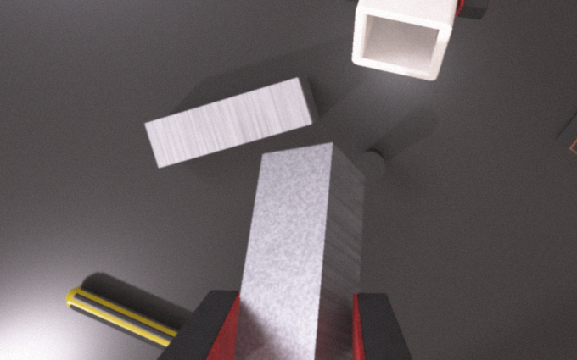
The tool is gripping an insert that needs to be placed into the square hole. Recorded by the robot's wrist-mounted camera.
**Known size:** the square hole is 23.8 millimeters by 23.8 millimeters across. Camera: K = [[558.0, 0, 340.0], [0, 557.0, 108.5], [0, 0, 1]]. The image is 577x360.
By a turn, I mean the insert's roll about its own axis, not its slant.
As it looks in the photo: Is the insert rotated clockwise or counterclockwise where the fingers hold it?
Counterclockwise
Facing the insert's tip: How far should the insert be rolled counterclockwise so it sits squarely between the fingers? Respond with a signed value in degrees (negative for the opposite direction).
+26
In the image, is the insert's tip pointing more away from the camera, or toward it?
Away
